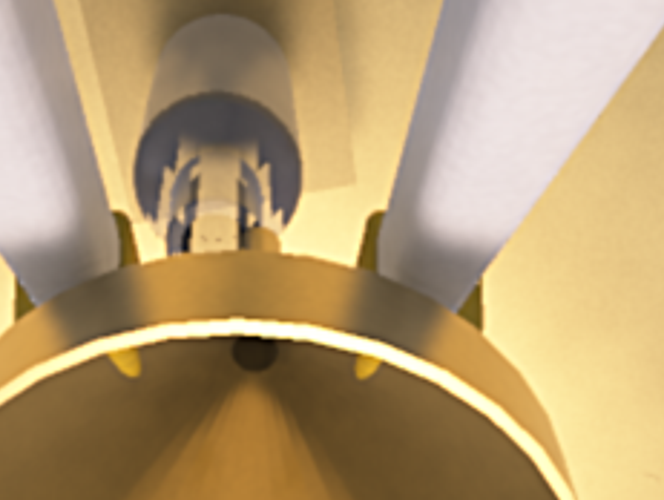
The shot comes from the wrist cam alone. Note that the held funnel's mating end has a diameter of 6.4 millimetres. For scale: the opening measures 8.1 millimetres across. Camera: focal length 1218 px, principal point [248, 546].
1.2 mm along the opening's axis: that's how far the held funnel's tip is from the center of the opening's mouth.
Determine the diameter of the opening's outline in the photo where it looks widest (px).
69 px

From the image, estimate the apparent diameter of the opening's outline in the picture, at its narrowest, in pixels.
66 px

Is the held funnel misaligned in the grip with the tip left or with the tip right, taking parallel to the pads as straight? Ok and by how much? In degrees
Right, 2 deg

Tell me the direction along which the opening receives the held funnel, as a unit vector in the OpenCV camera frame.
[0.00, -0.57, 0.82]

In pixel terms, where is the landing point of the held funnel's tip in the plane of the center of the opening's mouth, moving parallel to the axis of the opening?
[259, 243]

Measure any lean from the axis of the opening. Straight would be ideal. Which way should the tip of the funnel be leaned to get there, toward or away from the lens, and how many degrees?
Away from the lens, 5°

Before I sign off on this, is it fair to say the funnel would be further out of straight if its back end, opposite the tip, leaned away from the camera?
Yes

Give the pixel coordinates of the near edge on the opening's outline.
[214, 213]

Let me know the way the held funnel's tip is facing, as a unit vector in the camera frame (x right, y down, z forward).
[0.03, -0.63, 0.77]

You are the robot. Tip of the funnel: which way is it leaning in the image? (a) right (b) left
a

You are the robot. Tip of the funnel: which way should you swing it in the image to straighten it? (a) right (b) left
b

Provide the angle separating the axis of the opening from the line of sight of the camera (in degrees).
21 deg

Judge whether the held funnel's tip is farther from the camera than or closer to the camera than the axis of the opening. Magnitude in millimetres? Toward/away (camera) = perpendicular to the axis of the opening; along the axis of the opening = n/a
Closer, 1 mm

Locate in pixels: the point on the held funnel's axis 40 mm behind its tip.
[250, 438]

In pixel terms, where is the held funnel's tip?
[259, 246]
